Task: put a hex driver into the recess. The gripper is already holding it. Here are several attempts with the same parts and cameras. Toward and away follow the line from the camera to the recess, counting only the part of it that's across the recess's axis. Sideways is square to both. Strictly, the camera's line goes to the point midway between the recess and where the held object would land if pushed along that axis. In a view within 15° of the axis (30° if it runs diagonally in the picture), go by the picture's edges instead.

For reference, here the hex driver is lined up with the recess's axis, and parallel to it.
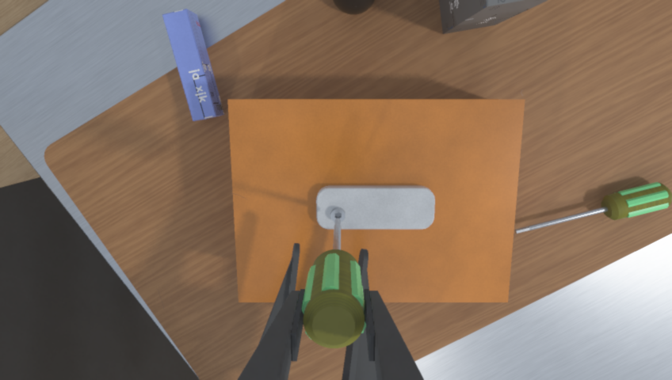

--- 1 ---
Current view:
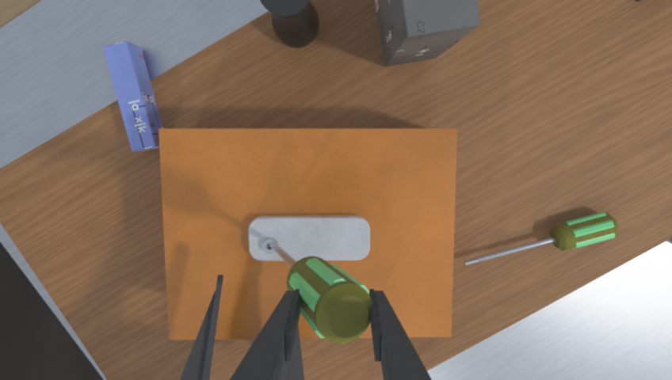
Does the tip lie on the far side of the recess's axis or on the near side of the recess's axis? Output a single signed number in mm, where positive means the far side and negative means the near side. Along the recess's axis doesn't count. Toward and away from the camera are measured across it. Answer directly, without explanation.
-4

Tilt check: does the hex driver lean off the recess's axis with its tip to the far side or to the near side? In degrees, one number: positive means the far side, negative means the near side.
12.1

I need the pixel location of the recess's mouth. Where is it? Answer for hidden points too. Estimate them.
x=269, y=246

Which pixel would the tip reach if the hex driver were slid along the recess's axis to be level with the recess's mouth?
x=274, y=240

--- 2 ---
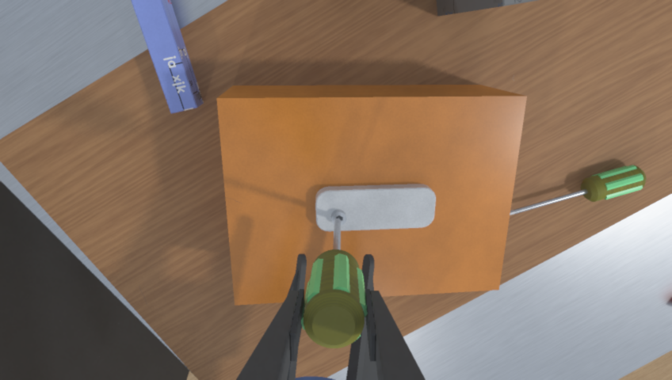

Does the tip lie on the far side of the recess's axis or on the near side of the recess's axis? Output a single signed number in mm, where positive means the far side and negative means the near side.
0

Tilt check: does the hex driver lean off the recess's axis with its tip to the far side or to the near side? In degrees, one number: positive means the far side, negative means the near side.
8.5

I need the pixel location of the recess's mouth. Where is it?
x=339, y=219

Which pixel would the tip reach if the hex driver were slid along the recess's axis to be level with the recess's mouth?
x=337, y=219
